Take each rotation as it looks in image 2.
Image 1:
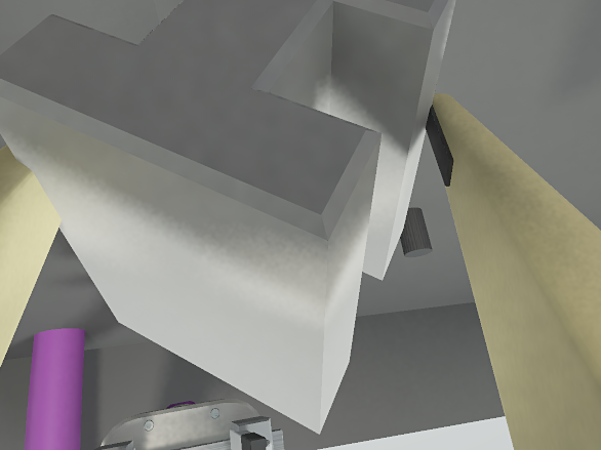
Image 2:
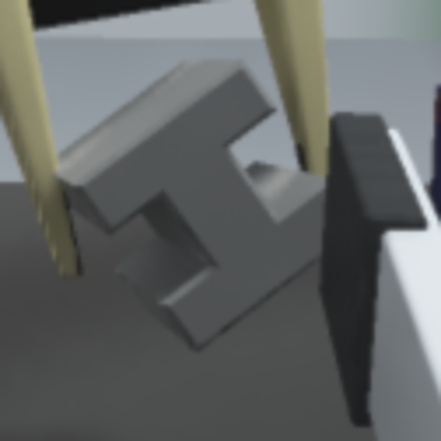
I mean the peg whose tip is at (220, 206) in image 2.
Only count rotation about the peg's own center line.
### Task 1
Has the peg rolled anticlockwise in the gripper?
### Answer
yes
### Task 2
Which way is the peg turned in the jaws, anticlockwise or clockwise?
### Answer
anticlockwise
